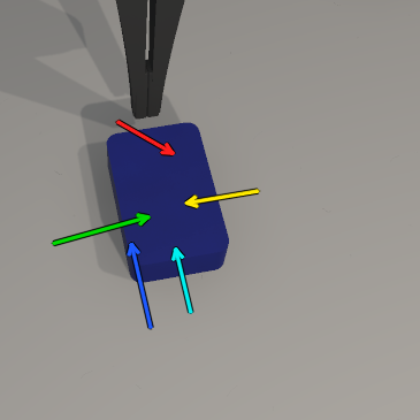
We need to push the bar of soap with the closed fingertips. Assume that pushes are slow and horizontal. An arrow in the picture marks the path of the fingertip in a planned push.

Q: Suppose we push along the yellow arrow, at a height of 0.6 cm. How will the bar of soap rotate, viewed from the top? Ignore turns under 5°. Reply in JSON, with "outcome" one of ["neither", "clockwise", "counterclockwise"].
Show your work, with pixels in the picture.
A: The push goes from (257, 191) to (186, 203).
In the picture, it goes mostly left.
The center of mass is at (165, 200). Projected to the push's height, it's at (164, 206).
The push's line passes through the center of mass.
Pushing left, through the center of mass, slides it with almost no turn.
Answer: {"outcome": "neither"}
